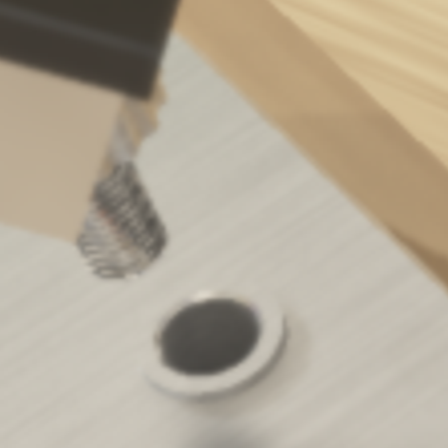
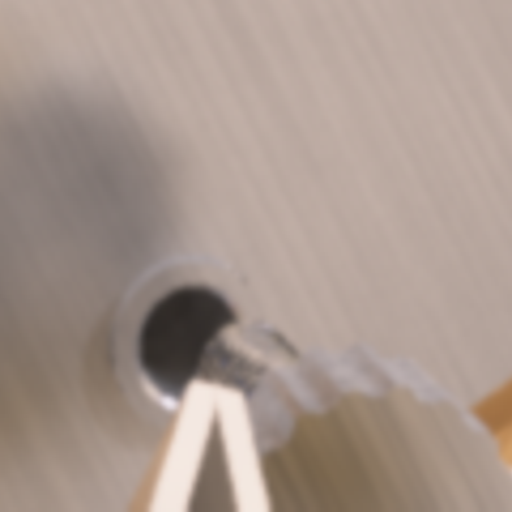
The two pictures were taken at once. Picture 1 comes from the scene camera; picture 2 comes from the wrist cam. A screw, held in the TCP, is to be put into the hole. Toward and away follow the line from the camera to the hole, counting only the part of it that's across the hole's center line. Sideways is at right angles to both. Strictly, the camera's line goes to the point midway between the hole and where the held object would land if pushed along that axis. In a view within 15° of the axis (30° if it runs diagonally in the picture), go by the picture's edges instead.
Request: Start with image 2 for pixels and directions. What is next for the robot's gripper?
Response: Swing the screw's back end 2° right, pivoting on its tip. Shift the screw 3.5 mm down in the image. Then guide it straight in.
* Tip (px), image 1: [125, 247]
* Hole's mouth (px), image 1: [208, 333]
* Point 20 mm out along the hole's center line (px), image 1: [149, 203]
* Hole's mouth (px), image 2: [192, 346]
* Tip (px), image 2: [246, 373]
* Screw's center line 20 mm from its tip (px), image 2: [336, 495]
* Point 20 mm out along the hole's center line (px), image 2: [272, 453]
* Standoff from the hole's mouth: 14.9 mm
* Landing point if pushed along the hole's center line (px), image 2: [189, 302]
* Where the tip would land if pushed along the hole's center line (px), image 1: [170, 343]
